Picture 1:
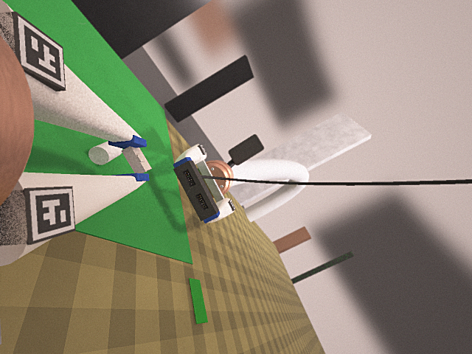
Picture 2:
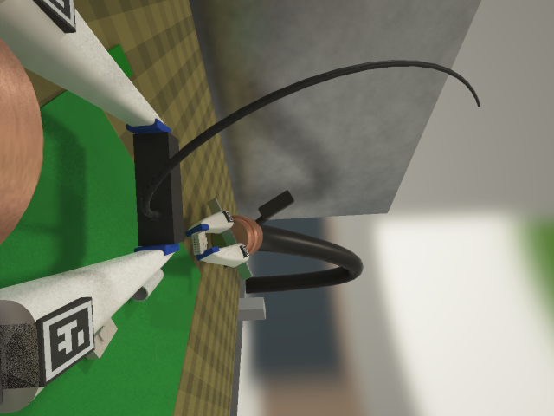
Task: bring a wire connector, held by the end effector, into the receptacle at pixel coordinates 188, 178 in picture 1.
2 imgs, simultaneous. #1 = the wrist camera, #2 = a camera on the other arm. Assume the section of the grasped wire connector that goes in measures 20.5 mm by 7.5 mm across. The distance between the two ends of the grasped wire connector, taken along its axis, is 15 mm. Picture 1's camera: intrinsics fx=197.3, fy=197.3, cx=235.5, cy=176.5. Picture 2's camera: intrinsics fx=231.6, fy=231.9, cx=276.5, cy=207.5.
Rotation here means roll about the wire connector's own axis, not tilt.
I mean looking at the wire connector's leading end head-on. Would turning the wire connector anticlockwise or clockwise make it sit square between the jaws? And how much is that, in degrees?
Anticlockwise, 23°
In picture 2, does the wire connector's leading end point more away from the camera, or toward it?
Toward
